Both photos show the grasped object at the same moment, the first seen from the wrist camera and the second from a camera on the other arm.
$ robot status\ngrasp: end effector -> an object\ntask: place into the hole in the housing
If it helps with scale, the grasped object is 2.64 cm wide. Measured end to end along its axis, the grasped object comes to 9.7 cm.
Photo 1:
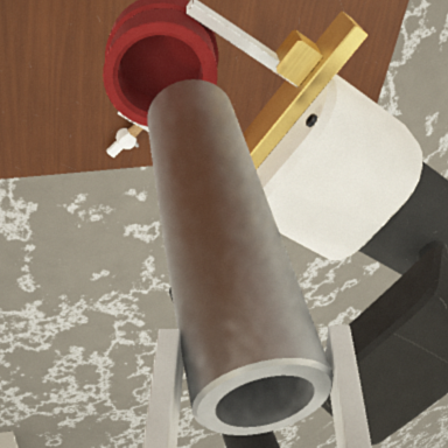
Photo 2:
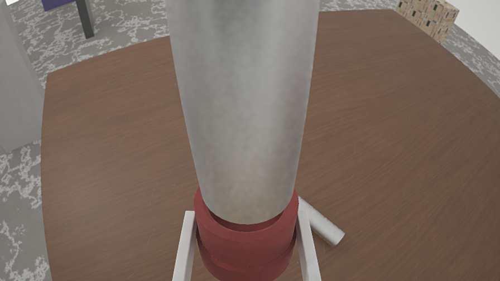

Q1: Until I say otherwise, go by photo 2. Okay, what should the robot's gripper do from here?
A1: Swing the object's tail end 8.2° to the far side, pivoting on its leading end. Shift the object 11.5 mm to the far side. Then push it straight in.
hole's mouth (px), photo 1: (160, 77)
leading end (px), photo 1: (190, 117)
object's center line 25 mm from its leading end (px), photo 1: (202, 166)
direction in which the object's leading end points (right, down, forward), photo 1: [-0.22, -0.57, 0.79]
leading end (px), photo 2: (247, 184)
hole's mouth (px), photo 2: (246, 197)
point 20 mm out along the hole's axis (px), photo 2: (246, 153)
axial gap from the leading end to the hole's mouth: 17.8 mm
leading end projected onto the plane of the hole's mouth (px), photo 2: (247, 222)
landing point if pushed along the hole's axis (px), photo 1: (189, 94)
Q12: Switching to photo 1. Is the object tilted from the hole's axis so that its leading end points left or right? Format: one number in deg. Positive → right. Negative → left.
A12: -6.3
